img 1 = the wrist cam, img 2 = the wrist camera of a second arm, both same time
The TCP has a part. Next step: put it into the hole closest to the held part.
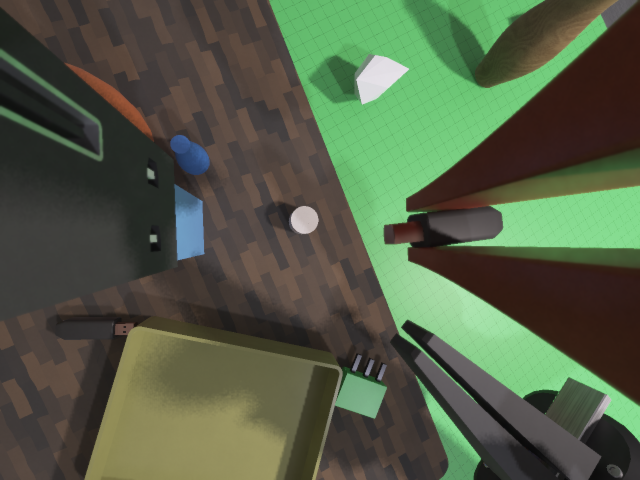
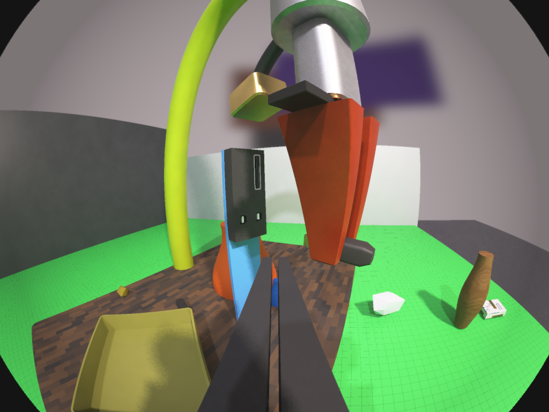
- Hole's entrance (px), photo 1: [155, 238]
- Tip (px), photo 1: [388, 234]
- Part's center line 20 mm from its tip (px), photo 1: [435, 228]
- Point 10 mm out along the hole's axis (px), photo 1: [190, 237]
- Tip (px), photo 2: [306, 238]
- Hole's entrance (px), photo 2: [243, 219]
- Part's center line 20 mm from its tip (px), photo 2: [332, 245]
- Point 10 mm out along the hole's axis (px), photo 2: [249, 221]
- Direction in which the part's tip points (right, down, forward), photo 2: [-0.75, -0.15, 0.64]
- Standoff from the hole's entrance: 76.6 mm
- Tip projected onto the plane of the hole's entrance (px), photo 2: [242, 222]
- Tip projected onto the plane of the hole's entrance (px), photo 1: [159, 242]
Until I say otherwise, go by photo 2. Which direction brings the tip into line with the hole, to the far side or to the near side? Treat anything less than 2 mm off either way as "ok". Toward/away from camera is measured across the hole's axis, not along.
ok
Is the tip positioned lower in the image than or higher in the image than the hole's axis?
Lower
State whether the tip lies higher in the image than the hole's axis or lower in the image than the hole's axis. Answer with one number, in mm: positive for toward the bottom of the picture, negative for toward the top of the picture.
3.0
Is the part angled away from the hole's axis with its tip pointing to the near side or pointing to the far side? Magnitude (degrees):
6° to the near side
